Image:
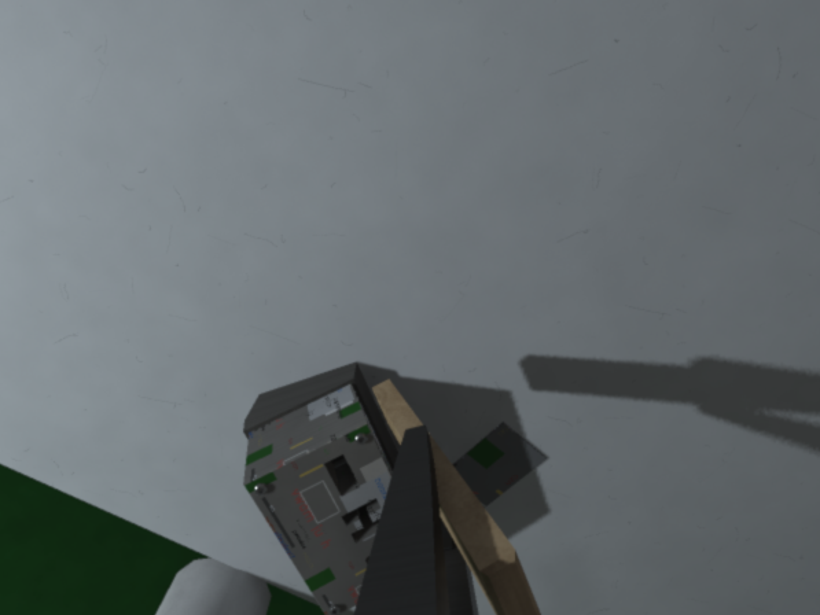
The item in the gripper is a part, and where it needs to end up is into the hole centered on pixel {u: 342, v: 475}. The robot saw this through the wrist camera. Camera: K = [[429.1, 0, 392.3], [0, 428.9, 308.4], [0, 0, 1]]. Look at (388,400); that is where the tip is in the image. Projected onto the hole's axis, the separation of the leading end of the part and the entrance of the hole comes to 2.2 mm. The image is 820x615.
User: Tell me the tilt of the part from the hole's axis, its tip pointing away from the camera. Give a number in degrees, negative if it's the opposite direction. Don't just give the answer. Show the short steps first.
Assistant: If it were straight, the part would be seen about 30° from end-on
It's seen about 26° from end-on
Its rear end leans 30 - 26 = 4° nearer to the camera, so its tip points further from the camera
So: 4

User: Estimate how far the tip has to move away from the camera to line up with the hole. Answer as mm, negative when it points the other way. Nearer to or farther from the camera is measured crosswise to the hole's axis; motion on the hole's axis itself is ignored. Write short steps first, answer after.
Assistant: Tip at (388,400), hole at (342,475)
Gap along the axis ≈ 2.2 mm
Pushed straight in, it lands at (386,398)
Its miss has a component of 54.1 px nearer to the camera
Scale that way ≈ 1.91 px/mm
Offset = 54.1 / 1.91 = 28.3 mm
So: 28.3

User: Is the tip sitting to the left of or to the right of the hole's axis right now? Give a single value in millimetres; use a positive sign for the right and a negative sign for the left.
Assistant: 30.8

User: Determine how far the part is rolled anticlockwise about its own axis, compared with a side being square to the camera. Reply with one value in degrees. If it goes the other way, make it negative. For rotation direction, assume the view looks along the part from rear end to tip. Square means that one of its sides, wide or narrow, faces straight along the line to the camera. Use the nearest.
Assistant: -8
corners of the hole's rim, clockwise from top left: (323,463), (343,454), (360,487), (341,496)
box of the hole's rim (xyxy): [323, 454, 360, 496]
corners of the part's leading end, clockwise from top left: (374,387), (387,381), (401,412), (388,419)
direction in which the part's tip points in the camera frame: [-0.25, -0.17, 0.95]
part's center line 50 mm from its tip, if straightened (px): (424,466)
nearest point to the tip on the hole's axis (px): (343,478)
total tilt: 4 deg
